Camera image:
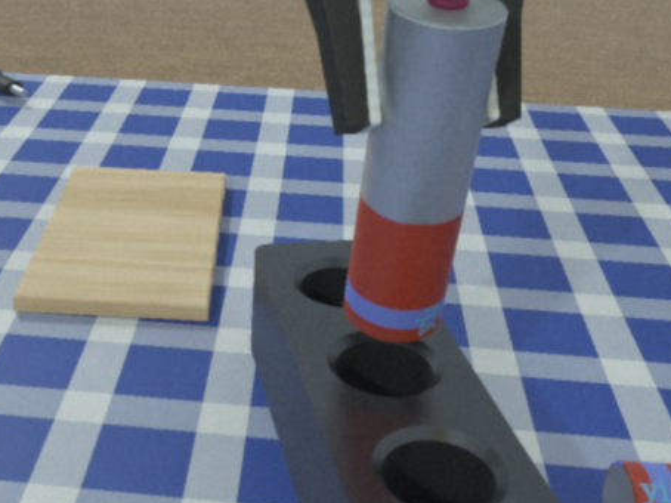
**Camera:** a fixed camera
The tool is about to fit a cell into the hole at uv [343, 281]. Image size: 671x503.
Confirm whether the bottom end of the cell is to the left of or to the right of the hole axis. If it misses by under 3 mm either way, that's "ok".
right
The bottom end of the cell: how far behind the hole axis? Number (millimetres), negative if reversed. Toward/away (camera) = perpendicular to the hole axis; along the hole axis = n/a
-28.9
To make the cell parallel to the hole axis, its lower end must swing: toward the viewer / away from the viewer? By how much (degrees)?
toward, 7°
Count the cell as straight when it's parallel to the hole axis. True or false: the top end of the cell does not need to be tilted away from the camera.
False
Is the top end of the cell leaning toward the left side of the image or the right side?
Right side
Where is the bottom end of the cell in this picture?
(391, 311)
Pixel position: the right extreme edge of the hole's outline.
(387, 286)
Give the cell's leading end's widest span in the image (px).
98 px
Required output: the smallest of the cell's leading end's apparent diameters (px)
59 px
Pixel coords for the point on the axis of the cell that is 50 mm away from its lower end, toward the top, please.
(428, 105)
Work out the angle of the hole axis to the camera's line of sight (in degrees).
60°
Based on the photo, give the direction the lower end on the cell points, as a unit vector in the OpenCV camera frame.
[-0.04, 0.81, 0.58]
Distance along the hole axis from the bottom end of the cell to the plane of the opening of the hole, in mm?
10.4 mm
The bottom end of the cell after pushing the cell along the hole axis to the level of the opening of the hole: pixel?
(386, 351)
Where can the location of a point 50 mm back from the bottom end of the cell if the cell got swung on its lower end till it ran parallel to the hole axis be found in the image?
(419, 91)
